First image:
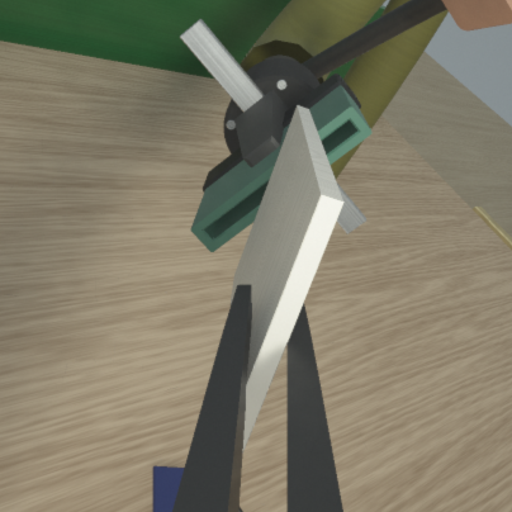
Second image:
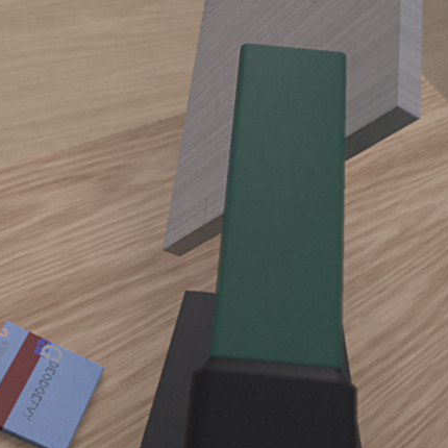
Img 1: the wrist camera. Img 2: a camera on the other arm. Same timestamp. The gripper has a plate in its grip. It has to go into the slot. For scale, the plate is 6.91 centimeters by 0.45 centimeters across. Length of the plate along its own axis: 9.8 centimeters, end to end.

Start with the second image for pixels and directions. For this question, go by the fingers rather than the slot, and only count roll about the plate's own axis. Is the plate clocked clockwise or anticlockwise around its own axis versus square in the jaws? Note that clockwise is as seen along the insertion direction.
clockwise
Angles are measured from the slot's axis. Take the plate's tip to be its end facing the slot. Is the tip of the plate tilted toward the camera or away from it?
away
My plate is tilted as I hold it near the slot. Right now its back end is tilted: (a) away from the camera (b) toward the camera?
b
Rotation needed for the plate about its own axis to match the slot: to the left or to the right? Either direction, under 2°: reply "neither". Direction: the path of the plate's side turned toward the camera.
left
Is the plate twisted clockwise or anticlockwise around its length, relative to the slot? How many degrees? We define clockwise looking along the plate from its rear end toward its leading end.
31° anticlockwise
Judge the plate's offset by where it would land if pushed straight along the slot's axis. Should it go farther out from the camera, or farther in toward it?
Farther in toward the camera, 4.2 mm.
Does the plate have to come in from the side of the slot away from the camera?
Yes
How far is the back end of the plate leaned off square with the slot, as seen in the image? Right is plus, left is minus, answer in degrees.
2°
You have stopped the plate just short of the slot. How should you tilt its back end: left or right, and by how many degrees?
Left, 2°
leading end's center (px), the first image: (270,194)
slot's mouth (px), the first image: (279,182)
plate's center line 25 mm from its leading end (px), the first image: (270,219)
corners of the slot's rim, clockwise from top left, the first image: (203,230), (349,120), (358,131), (212,240)
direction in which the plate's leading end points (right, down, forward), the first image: [-0.02, -0.21, 0.98]
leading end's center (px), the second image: (264,198)
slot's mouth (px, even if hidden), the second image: (266,210)
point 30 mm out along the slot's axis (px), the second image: (276,74)
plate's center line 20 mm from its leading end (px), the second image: (275,105)
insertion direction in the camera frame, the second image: [-0.08, 0.89, -0.44]
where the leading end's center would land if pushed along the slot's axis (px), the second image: (263,223)
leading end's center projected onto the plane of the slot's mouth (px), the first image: (270,189)
